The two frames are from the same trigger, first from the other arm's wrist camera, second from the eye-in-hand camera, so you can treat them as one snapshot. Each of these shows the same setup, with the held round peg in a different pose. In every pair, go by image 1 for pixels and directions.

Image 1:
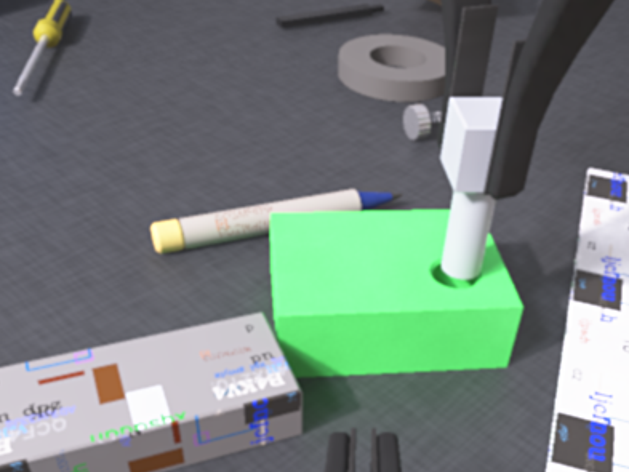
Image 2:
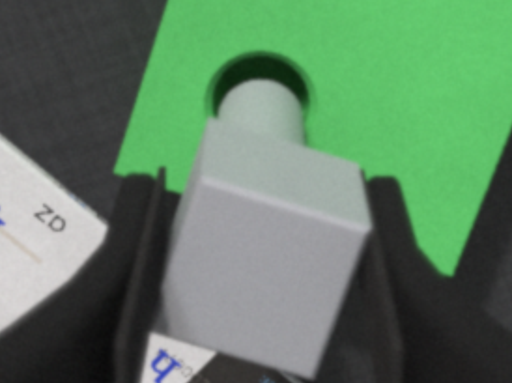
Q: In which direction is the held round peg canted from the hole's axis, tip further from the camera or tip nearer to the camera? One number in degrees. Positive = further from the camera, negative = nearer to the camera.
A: 0
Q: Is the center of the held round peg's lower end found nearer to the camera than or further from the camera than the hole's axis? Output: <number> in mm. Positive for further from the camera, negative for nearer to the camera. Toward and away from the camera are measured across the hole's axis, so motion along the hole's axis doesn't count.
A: 1
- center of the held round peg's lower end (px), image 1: x=461, y=267

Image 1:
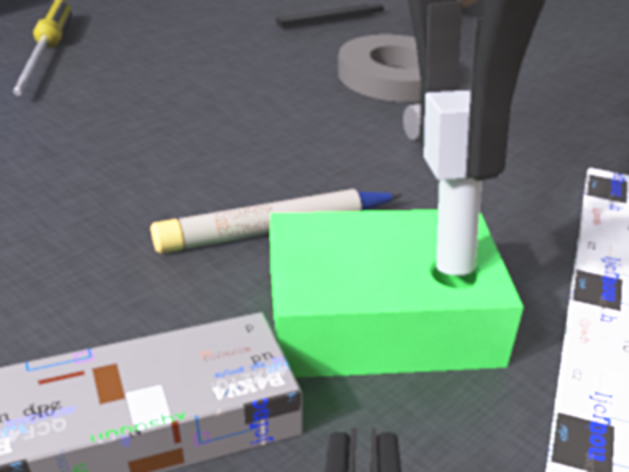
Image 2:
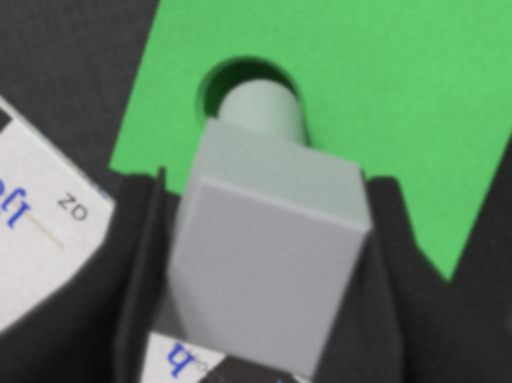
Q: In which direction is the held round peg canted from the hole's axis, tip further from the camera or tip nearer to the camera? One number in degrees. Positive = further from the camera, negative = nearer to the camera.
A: -8
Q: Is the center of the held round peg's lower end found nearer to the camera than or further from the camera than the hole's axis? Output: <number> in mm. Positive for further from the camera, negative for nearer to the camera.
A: 2
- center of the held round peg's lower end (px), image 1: x=456, y=265

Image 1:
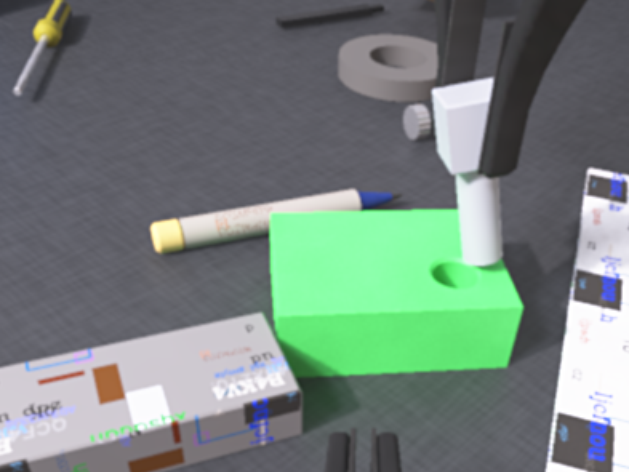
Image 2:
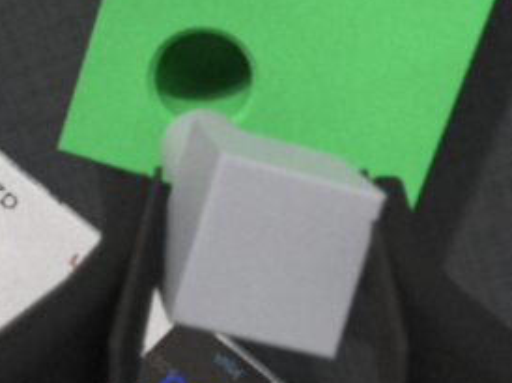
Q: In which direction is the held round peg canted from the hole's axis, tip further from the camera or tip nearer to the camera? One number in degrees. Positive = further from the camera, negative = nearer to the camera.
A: -5
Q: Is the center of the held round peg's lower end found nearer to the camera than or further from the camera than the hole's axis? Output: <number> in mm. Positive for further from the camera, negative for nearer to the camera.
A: 5
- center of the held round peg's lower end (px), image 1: x=482, y=255

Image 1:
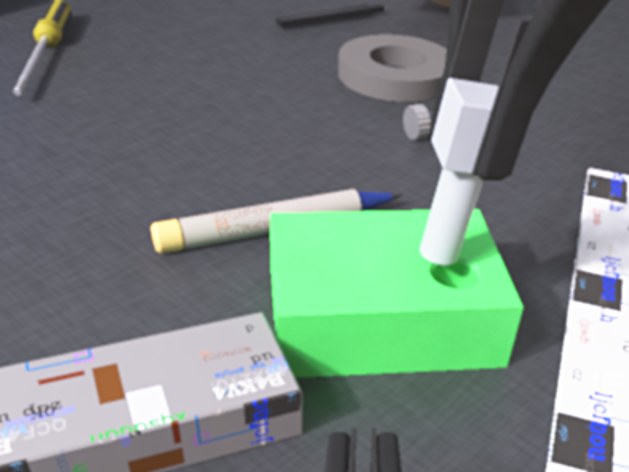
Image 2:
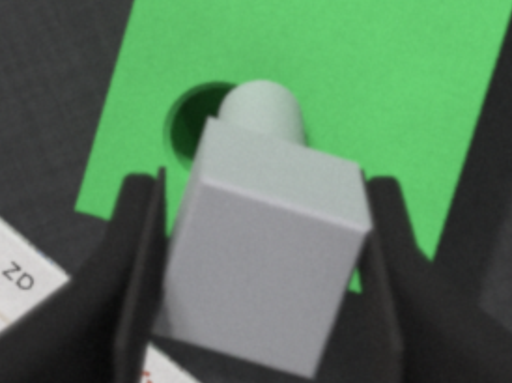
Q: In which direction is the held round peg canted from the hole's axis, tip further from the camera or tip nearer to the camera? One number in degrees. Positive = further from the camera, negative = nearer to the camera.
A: -5
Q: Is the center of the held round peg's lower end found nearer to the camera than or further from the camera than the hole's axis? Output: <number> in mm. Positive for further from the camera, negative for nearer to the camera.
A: 3
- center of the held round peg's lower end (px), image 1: x=439, y=253

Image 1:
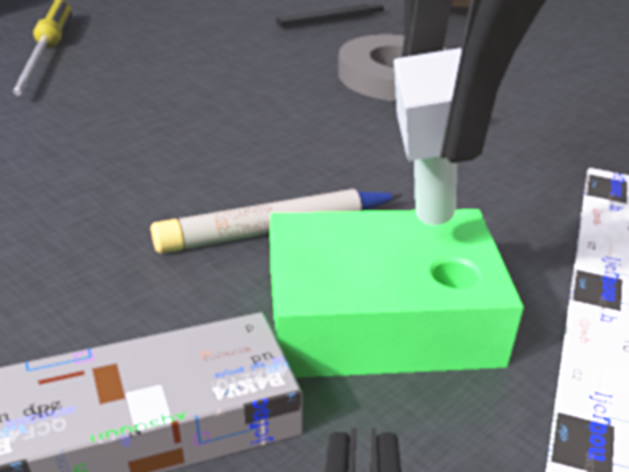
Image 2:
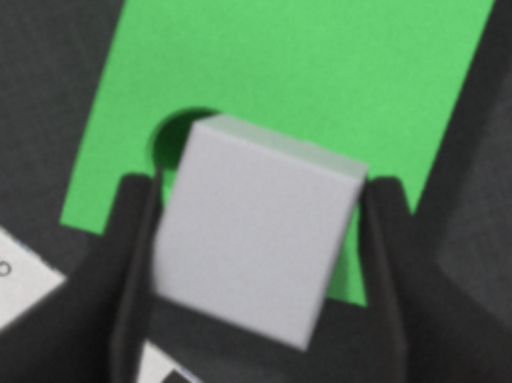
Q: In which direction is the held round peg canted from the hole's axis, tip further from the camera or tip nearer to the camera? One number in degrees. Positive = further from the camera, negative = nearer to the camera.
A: 18
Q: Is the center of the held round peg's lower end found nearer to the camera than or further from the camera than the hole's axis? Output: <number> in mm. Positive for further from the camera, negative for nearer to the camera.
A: 10
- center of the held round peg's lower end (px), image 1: x=435, y=210
